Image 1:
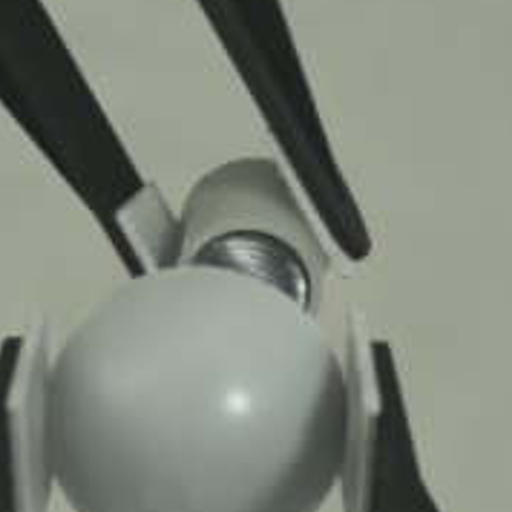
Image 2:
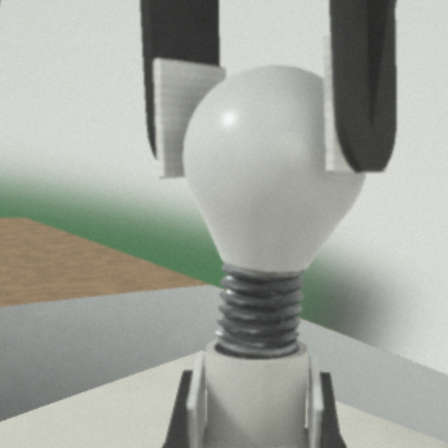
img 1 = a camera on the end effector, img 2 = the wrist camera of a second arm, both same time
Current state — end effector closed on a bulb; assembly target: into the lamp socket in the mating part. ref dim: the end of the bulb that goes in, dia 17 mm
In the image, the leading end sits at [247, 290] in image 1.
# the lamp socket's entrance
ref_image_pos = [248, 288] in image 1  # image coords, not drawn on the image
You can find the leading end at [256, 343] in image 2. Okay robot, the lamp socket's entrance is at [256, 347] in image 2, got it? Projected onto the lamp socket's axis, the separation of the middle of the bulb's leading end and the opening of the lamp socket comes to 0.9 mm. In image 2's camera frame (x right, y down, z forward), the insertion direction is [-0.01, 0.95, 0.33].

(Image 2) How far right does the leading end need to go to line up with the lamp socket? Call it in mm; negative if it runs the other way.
0
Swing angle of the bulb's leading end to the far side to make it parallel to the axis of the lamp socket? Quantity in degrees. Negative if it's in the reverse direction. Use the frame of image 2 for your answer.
-2.2
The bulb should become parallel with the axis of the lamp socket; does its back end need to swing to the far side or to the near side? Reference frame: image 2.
far side
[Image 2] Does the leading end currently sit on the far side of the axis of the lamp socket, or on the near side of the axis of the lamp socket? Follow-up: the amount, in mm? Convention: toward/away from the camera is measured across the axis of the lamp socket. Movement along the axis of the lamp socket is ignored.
0 mm
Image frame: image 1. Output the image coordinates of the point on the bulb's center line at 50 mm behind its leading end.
[175, 470]
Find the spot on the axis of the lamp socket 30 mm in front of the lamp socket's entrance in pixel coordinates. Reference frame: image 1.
[233, 384]
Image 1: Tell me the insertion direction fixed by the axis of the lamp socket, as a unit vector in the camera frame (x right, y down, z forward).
[0.09, -0.43, 0.90]
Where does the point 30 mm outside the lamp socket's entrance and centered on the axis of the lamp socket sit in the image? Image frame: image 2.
[258, 199]
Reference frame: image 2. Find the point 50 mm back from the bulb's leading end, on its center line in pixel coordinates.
[282, 93]
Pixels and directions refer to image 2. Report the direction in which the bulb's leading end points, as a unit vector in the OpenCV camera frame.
[-0.10, 0.93, 0.36]
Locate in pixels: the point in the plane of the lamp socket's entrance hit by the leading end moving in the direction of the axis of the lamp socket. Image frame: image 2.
[256, 347]
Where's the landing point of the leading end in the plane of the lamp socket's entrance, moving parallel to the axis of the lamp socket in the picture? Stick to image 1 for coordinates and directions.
[247, 287]
